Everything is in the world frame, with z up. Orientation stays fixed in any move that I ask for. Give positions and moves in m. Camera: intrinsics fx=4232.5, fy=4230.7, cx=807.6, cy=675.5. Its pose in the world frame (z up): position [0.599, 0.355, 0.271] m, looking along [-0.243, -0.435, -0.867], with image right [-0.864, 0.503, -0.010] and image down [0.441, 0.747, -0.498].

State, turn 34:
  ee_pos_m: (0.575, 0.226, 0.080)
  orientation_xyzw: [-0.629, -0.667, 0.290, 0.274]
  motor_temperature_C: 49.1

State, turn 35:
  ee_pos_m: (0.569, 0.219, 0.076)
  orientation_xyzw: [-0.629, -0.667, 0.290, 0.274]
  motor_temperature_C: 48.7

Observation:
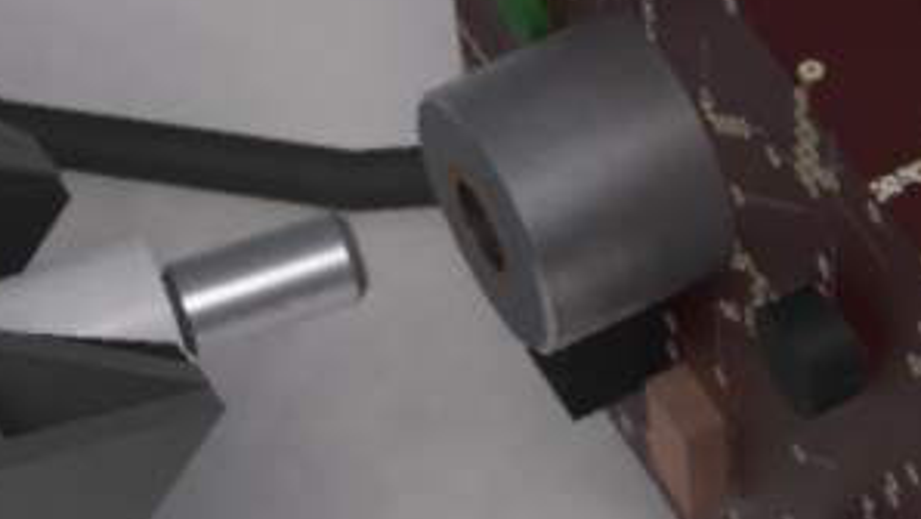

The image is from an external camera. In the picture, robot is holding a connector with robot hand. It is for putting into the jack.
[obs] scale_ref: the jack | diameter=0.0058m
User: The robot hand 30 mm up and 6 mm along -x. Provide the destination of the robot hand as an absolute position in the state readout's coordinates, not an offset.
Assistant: (0.563, 0.219, 0.106)

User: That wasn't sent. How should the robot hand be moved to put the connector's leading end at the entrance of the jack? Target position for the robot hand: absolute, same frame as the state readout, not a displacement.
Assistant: (0.561, 0.219, 0.073)
